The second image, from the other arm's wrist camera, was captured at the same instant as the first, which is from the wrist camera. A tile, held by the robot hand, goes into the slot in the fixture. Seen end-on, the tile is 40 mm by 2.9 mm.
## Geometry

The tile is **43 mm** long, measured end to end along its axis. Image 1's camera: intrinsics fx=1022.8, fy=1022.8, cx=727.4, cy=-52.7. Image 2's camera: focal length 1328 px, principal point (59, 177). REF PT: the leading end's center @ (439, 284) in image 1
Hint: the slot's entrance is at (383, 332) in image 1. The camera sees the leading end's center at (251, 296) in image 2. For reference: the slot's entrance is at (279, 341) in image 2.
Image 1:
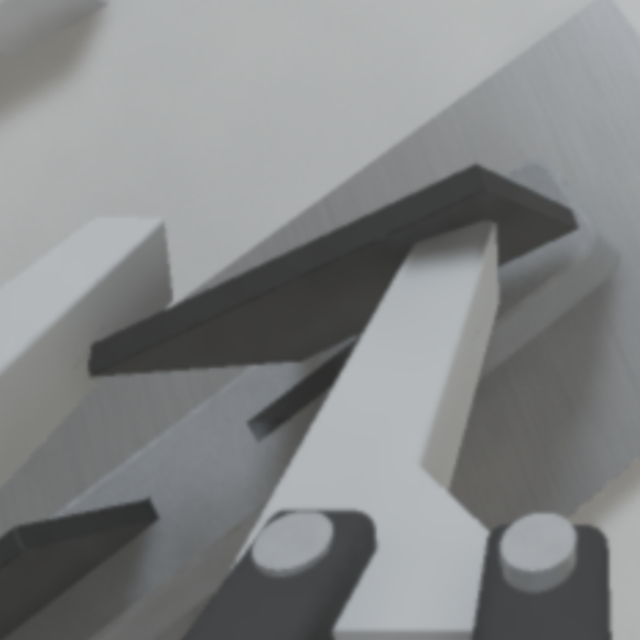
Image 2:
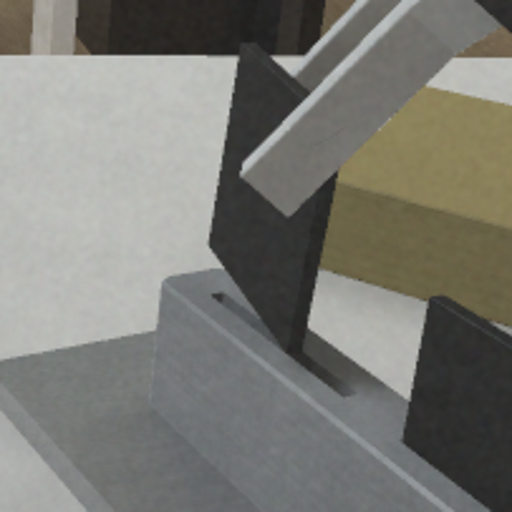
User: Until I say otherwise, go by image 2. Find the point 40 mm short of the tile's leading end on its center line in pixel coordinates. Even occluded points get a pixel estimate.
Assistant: (287, 95)
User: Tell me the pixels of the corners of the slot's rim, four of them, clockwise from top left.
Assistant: (209, 294), (223, 292), (358, 393), (343, 397)
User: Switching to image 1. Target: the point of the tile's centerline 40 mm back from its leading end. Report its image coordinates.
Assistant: (299, 269)
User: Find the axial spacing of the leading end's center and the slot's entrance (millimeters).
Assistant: 4.1 mm
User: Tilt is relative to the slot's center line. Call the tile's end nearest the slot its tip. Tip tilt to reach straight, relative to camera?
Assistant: 2° away from the camera.
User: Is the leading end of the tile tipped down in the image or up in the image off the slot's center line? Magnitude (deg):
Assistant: Up, 3°
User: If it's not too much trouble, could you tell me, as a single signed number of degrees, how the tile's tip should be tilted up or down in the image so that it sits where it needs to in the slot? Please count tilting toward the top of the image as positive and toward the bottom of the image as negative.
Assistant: -3°
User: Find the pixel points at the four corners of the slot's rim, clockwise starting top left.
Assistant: (246, 422), (501, 227), (513, 246), (257, 443)
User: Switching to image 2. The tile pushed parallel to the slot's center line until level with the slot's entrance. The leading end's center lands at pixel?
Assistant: (248, 315)
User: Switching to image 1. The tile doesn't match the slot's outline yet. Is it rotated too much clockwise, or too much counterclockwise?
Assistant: It's rotated too much clockwise.
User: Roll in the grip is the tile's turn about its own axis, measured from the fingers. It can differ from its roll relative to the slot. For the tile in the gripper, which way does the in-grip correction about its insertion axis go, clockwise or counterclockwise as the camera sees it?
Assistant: clockwise
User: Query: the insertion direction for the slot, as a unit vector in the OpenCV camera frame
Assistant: [0.03, 0.38, 0.92]
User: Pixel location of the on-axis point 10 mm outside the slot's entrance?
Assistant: (356, 329)
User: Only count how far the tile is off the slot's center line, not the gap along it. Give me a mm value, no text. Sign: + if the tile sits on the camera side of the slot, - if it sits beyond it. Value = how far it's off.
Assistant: 7.2
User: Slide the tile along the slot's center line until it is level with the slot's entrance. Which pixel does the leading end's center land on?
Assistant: (448, 286)
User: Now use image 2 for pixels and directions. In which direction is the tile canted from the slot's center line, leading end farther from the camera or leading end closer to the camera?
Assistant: Farther
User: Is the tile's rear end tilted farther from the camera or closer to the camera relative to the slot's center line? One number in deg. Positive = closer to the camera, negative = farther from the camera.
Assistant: 2
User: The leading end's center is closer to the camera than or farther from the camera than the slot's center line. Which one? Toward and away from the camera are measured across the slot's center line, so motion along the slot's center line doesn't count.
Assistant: Farther
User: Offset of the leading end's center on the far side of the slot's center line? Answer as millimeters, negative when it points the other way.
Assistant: 8.1
